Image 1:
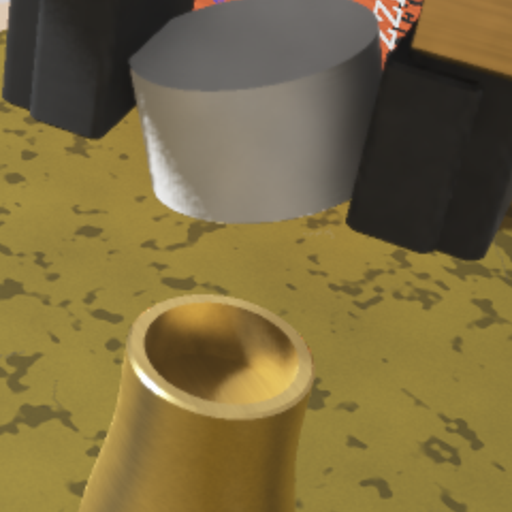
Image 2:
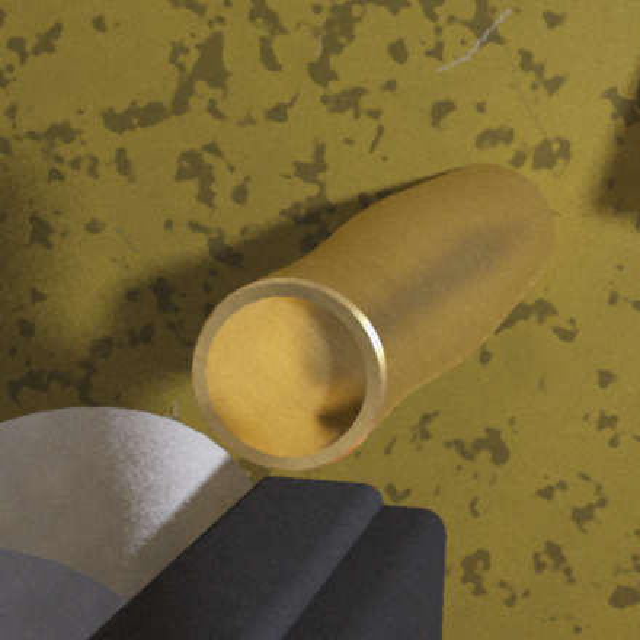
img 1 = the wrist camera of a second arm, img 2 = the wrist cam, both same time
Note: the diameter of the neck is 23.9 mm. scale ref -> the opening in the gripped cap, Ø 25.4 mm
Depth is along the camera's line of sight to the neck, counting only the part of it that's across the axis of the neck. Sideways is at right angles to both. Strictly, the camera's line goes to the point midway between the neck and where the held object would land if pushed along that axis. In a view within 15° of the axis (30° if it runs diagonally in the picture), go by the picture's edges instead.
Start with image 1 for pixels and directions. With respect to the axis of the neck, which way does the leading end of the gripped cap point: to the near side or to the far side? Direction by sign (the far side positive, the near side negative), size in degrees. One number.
-4

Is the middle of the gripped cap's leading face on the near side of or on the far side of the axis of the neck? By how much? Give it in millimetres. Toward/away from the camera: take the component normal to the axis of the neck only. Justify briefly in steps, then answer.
Image 1: leading end at (269, 166), neck at (220, 350)
Image 2: leading end at (74, 574), neck at (286, 377)
Let g be the gap along the axis, d the offset away from image 1's camera, and s the offset to the right in image 1
s ≈ 1.3 mm
In image 1 it looks 22.5 mm out along the axis: 0.77 g + 0.63 d = 22.5
In image 2 it looks 2.9 mm across the axis (down is positive): 0.91 d - 0.42 s = 2.9
Solving: g = 26.1 mm, d = 3.8 mm
=> 3.8 mm to the far side

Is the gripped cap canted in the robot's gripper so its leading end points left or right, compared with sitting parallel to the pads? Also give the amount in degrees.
18° right

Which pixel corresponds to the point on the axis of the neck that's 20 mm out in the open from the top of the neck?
(246, 222)

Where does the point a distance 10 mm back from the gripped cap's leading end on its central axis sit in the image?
(258, 89)

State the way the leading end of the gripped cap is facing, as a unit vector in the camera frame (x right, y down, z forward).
[0.21, 0.88, 0.43]

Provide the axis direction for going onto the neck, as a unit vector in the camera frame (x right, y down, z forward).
[-0.06, 0.83, 0.56]

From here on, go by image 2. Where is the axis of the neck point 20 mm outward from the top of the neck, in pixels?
(142, 481)

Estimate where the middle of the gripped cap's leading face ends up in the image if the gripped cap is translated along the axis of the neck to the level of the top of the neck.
(282, 409)

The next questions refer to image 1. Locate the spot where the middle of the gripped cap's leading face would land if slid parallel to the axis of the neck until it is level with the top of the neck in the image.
(234, 334)
